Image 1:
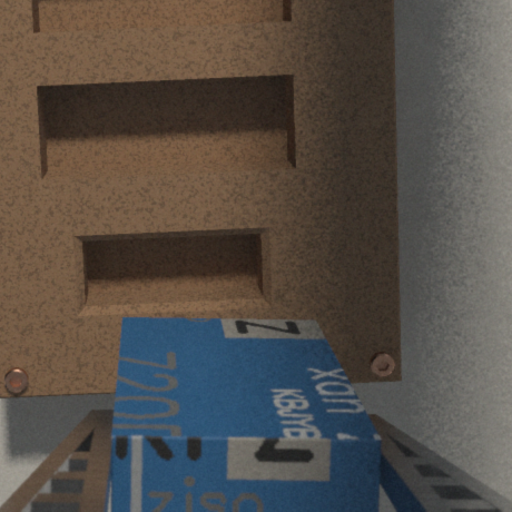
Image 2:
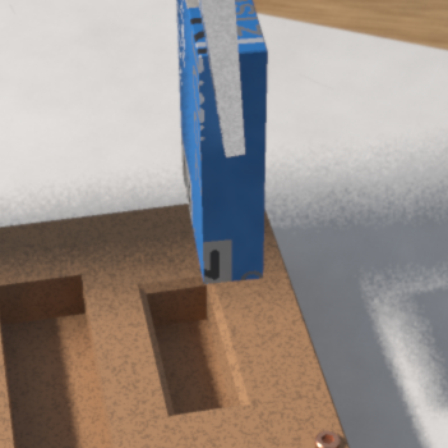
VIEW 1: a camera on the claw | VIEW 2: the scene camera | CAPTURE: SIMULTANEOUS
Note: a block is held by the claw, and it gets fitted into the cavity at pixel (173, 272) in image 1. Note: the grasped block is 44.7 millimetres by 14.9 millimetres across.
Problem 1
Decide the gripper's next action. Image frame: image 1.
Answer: Roll the block 3 degrees anticlockwise, as seen from its tail end. Shift the block 8 mm to the left and 11 mm nearer to the camera. Then push it straight in.
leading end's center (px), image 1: (218, 349)
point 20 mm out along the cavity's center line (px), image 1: (175, 293)
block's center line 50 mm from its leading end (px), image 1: (237, 441)
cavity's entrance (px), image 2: (191, 341)
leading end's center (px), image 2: (221, 224)
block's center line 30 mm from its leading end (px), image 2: (220, 129)
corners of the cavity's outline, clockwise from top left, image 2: (145, 288), (206, 280), (240, 399), (174, 410)
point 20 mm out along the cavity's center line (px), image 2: (189, 287)
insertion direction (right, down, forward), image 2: [-0.02, 0.69, 0.72]
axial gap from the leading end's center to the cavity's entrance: 32 mm
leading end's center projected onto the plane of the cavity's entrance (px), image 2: (221, 313)
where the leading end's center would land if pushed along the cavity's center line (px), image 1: (209, 308)
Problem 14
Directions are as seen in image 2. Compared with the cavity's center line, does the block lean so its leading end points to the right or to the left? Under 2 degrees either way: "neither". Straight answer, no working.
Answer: neither
